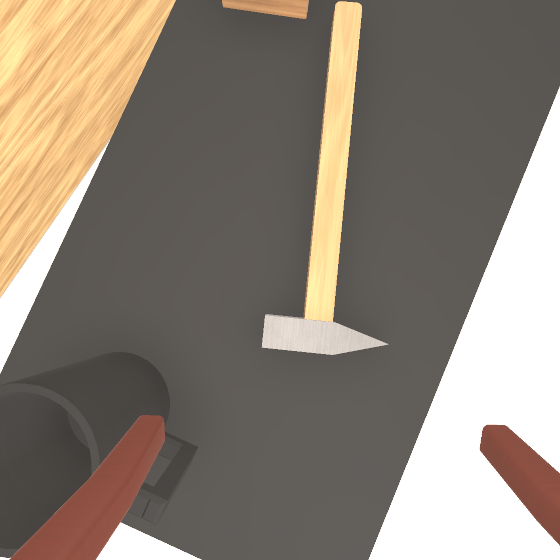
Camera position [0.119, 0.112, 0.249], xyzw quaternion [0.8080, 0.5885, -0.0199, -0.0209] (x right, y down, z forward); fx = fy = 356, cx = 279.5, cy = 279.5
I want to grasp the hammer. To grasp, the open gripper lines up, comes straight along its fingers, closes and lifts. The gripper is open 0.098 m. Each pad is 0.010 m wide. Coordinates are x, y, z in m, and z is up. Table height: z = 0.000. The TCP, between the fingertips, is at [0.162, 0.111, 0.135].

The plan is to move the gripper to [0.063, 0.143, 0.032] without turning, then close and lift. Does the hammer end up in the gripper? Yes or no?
No

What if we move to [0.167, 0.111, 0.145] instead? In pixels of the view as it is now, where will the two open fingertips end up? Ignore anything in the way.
[158, 458] and [504, 468]

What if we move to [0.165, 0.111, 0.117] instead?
[183, 420] and [455, 427]

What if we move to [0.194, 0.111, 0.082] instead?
[224, 454] and [440, 460]

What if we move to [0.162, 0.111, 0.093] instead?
[197, 393] and [426, 399]
